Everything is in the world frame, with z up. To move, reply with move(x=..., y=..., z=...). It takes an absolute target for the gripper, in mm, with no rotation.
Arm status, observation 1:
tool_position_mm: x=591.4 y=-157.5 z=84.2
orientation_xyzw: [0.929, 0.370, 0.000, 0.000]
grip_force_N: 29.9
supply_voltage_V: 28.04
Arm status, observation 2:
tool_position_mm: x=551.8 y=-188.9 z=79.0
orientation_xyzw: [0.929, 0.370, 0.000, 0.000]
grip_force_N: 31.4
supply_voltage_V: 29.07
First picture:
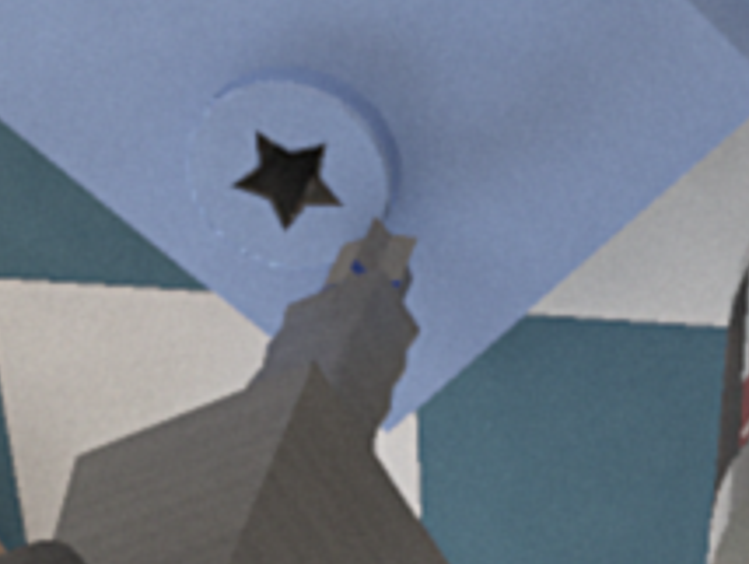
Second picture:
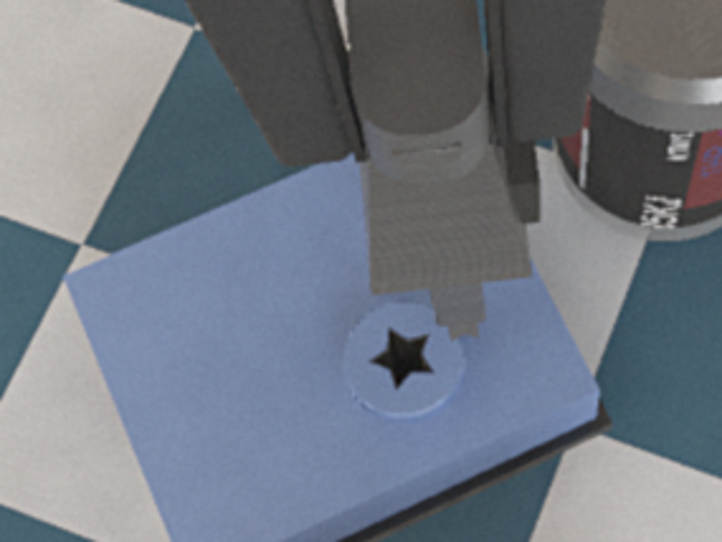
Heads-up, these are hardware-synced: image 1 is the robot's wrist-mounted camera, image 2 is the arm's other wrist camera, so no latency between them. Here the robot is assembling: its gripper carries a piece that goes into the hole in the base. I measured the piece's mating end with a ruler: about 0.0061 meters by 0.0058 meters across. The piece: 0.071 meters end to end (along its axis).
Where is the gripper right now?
x=551.8 y=-188.9 z=79.0
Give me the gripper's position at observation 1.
x=591.4 y=-157.5 z=84.2
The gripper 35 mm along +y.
move(x=551.8, y=-153.9, z=79.0)
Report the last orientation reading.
[0.929, 0.370, 0.000, 0.000]
